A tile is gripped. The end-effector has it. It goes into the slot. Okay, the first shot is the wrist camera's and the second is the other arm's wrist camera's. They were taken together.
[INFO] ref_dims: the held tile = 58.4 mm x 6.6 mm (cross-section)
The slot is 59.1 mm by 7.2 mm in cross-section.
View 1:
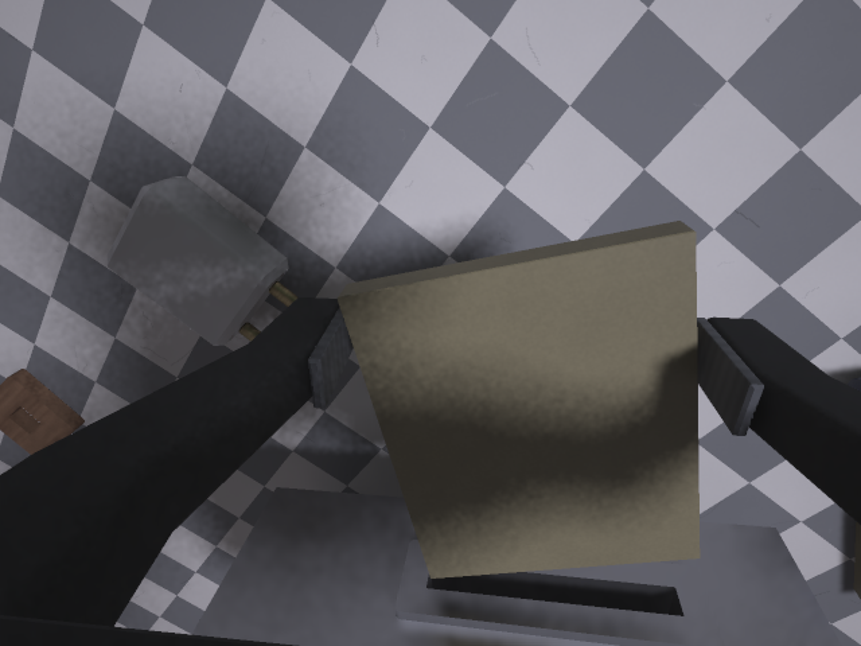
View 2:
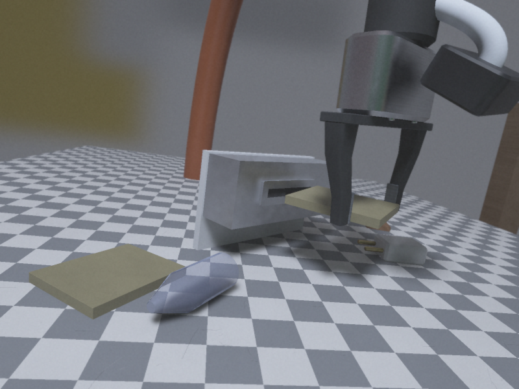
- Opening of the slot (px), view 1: (549, 587)
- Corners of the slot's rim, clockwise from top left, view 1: (430, 562), (675, 587), (684, 616), (426, 588)
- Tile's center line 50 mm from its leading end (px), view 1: (523, 370)

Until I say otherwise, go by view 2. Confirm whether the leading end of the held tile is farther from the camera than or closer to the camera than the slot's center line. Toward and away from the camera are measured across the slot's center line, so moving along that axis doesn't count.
Closer

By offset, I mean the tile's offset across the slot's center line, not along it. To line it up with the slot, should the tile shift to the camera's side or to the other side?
the other side
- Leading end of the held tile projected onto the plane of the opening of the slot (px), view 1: (553, 593)
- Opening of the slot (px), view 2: (290, 191)
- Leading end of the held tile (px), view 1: (557, 557)
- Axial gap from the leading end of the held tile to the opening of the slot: 12.7 mm

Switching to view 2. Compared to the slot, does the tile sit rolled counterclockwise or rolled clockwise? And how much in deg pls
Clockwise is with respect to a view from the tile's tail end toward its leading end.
Counterclockwise, 3°

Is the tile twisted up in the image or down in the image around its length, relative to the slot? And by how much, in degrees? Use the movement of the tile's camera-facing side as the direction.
Down, 3°
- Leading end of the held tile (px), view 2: (302, 193)
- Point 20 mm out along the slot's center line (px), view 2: (309, 197)
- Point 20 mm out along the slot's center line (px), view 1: (554, 528)
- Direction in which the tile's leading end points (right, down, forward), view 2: [-0.82, -0.22, 0.52]

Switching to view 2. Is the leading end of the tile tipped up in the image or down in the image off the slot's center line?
Down
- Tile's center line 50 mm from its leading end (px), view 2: (360, 208)
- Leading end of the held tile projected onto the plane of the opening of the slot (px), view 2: (290, 190)
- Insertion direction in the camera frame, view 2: [-0.71, -0.23, 0.66]

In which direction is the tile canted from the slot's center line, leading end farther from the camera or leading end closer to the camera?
Closer

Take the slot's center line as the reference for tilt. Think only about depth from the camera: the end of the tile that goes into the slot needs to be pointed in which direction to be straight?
Away from the camera
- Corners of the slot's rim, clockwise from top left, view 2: (268, 189), (311, 186), (309, 194), (267, 197)

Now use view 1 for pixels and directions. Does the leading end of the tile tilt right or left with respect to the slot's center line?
Right

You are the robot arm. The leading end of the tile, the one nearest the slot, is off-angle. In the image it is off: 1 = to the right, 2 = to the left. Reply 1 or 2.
1
